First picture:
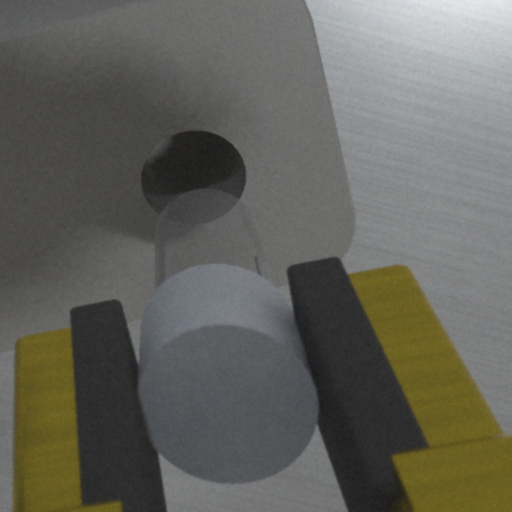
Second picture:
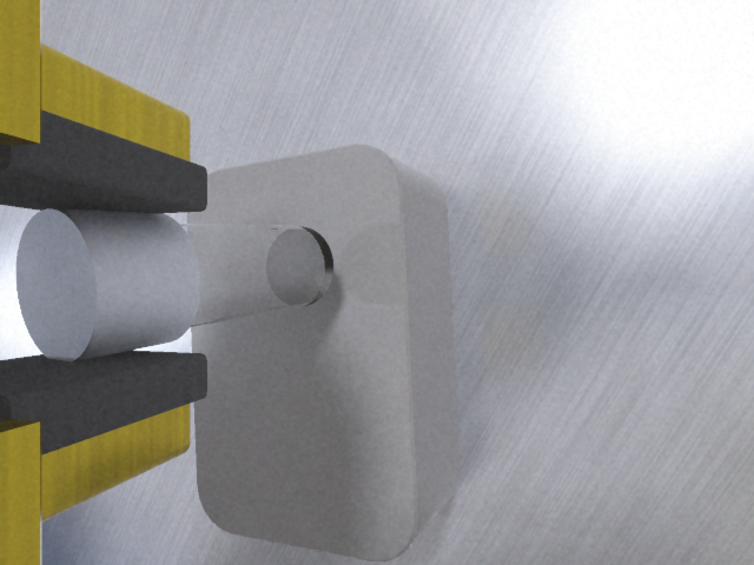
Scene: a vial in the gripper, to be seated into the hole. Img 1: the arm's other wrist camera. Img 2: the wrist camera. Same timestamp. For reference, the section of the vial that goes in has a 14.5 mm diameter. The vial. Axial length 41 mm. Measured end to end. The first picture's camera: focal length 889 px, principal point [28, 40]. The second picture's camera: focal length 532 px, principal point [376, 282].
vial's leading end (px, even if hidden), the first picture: [206, 234]
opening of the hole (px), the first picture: [193, 178]
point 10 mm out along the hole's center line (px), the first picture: [203, 210]
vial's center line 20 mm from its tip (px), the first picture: [214, 302]
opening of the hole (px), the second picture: [298, 266]
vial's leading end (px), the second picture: [295, 266]
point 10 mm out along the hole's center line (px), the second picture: [267, 265]
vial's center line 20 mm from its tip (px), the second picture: [203, 274]
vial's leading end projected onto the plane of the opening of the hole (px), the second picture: [319, 267]
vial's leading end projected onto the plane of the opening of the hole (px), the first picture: [198, 206]

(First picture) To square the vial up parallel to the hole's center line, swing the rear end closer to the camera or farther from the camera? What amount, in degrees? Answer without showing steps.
8° farther

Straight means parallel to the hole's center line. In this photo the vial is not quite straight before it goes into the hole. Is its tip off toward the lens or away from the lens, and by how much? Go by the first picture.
Away from the lens, 8°

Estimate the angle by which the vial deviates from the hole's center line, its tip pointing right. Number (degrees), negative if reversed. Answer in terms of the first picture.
4

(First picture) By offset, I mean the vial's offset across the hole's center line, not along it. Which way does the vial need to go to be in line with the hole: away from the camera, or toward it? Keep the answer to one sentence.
It needs to go toward the camera.

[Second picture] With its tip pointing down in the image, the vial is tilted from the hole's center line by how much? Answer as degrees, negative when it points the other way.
-5

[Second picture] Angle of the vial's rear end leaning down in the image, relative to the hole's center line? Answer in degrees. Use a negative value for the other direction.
5
